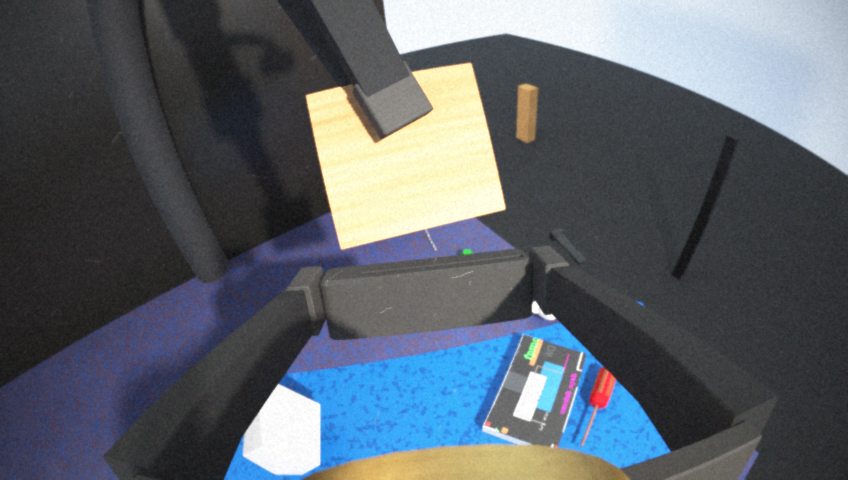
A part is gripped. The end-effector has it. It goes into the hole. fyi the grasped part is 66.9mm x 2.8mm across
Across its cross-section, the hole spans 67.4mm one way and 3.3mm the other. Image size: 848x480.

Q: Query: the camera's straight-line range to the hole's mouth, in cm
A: 15.3 cm
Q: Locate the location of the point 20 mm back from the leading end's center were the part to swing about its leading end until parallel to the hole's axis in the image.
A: (420, 177)
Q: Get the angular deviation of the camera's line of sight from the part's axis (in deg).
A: 83
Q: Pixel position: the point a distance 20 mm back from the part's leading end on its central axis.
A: (413, 178)
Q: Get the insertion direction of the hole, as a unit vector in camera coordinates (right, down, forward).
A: [0.09, 0.96, 0.25]
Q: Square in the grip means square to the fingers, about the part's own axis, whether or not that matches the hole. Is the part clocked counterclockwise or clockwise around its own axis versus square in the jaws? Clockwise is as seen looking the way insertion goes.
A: Clockwise
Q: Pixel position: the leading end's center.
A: (425, 228)
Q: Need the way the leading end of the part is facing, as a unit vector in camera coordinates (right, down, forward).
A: [0.22, 0.96, 0.14]
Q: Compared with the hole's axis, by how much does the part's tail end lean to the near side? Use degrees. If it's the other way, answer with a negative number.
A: -6
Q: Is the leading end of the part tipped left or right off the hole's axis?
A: Right
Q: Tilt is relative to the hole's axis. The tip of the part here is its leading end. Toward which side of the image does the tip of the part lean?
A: Right
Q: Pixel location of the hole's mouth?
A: (443, 264)
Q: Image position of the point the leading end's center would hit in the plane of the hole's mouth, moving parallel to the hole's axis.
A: (428, 266)
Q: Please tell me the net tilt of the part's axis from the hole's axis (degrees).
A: 10
